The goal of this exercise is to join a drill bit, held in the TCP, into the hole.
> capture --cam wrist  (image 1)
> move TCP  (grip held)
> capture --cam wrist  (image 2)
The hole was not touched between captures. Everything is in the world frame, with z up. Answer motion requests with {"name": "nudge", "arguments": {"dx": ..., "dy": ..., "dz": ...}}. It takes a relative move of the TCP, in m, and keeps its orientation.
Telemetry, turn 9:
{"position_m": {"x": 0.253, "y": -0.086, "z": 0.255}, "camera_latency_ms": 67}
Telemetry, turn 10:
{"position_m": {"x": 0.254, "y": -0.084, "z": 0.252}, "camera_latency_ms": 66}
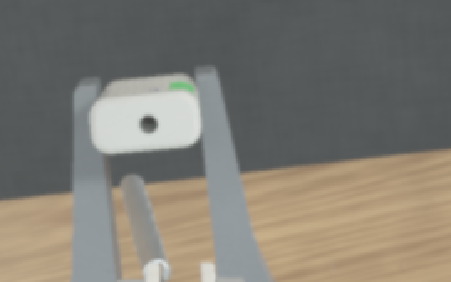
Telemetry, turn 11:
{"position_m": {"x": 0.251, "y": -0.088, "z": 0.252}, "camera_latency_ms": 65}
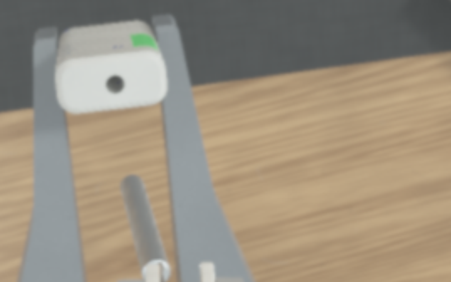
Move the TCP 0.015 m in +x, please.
{"name": "nudge", "arguments": {"dx": 0.015, "dy": 0.000, "dz": 0.000}}
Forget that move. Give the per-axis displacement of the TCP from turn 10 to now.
{"x": -0.003, "y": -0.004, "z": 0.000}
